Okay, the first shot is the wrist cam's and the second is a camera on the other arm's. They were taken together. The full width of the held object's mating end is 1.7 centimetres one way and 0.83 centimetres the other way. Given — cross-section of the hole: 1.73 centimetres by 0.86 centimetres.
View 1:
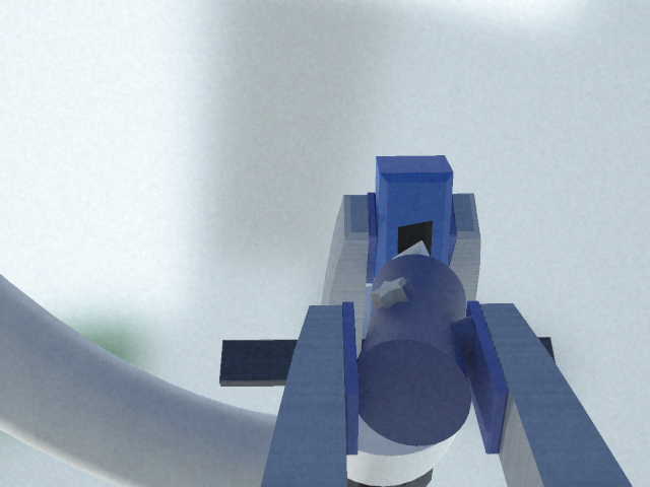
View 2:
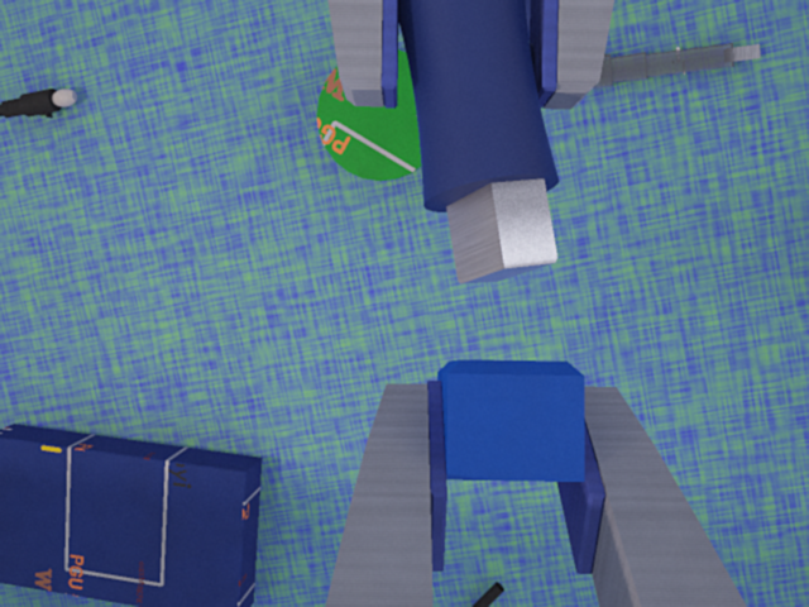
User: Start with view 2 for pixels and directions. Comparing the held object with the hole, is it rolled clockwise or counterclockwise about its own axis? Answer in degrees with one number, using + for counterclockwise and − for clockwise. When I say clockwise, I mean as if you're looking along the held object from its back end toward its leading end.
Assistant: 26
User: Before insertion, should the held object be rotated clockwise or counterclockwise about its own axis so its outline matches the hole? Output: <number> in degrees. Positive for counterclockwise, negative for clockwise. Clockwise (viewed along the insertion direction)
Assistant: -26
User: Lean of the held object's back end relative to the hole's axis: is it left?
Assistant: Yes
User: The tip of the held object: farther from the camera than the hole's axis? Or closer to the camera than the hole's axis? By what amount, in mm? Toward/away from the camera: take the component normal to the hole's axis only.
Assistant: 0.0 mm
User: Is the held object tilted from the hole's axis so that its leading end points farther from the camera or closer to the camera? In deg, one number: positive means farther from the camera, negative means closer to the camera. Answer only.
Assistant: 0
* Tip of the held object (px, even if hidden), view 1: (420, 275)
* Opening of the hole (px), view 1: (414, 251)
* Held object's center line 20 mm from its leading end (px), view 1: (416, 316)
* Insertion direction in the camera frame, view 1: [0.01, -0.41, 0.91]
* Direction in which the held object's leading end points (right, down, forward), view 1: [0.17, -0.39, 0.91]
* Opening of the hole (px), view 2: (503, 361)
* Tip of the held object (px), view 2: (503, 274)
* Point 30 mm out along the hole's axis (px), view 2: (504, 167)
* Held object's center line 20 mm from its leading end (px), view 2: (483, 149)
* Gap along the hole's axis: 13.3 mm
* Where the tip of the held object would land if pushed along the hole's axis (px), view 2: (502, 361)
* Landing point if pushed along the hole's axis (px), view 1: (414, 251)
